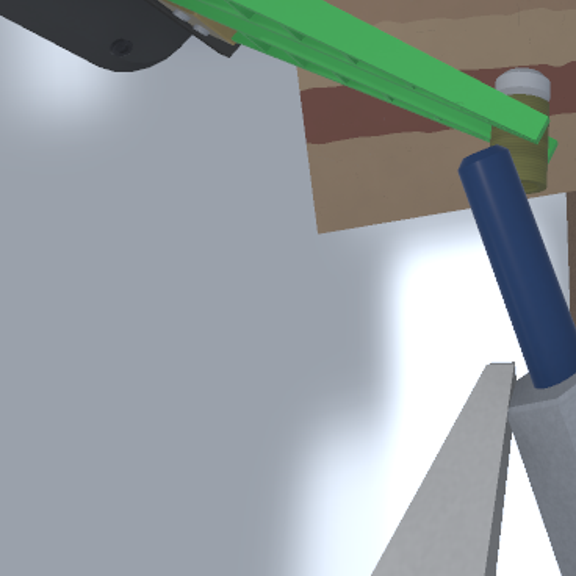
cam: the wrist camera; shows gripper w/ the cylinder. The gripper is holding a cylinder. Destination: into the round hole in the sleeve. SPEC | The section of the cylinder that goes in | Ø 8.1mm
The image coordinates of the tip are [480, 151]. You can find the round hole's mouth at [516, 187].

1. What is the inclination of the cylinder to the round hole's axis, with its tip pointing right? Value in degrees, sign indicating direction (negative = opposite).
-25
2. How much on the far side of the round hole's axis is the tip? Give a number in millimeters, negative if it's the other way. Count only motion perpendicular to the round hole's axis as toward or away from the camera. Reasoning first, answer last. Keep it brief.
Tip at [480, 151], round hole at [516, 187]
Gap along the axis ≈ 1.5 mm
Pushed straight in, it lands at [481, 141]
Its miss has a component of 43.4 px toward the camera
Scale that way ≈ 1.59 px/mm
Offset = 43.4 / 1.59 = 27.3 mm
Answer: -27.3
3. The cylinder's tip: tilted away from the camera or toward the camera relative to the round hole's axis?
Toward
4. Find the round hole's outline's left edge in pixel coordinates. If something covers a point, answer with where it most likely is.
[494, 186]
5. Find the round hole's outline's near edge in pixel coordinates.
[517, 181]
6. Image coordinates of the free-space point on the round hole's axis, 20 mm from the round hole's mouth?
[509, 301]
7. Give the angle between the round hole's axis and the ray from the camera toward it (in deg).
76°
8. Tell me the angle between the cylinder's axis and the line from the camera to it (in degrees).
87°
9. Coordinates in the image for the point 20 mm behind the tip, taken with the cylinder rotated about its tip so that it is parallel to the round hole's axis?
[465, 299]
